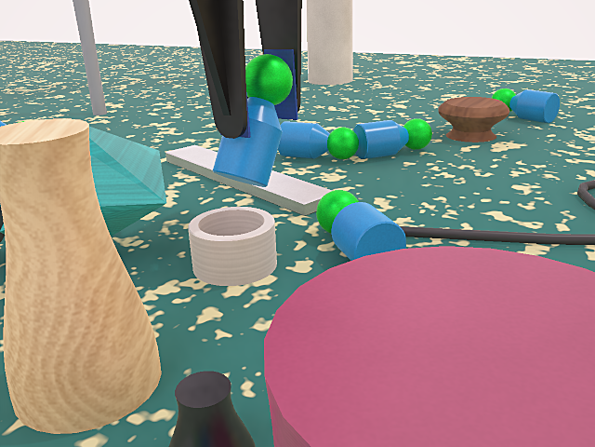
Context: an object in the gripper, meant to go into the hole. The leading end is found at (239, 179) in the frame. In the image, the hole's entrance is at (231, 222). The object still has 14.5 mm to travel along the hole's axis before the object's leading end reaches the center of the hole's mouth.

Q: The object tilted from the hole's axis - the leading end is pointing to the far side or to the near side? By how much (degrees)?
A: 23° to the near side

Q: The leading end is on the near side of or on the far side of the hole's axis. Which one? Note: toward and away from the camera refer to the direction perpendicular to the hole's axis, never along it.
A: far side

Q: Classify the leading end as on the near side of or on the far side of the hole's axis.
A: far side

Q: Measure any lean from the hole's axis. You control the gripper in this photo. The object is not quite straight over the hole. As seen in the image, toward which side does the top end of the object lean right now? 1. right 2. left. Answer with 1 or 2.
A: 1

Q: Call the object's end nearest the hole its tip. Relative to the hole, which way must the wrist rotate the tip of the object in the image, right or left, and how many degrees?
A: Right, 20 degrees
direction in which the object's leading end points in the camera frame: [-0.27, 0.96, -0.03]
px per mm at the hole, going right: 2.8
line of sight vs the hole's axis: 67°
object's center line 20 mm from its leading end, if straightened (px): (235, 125)
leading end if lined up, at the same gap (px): (228, 184)
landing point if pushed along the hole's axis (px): (242, 216)
